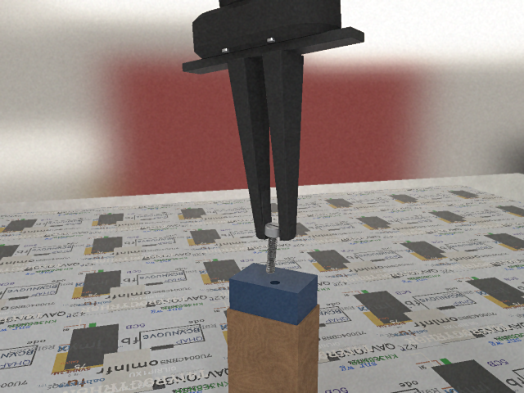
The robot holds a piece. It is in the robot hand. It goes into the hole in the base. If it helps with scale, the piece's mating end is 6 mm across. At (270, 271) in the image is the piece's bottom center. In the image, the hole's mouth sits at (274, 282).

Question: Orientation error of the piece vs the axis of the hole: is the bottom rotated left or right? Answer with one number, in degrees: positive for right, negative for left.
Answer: -3.8
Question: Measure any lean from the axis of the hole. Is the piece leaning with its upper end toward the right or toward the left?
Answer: Its upper end is leaning toward the right.
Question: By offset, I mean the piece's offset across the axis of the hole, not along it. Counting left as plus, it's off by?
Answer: 3.1 mm
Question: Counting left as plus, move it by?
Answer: -3.1 mm
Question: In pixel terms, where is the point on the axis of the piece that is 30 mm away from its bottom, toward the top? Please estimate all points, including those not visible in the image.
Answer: (273, 231)
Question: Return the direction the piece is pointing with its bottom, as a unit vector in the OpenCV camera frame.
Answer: [-0.06, 0.93, 0.36]
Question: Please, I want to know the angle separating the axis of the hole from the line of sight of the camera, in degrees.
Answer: 66.9°
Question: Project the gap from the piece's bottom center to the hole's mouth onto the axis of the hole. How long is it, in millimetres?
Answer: 7.1 mm
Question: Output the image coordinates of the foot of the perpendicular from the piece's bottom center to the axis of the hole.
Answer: (275, 272)
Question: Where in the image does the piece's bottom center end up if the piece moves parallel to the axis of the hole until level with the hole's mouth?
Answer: (270, 281)
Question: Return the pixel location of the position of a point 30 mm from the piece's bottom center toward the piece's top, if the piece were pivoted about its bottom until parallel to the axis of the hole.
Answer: (270, 229)
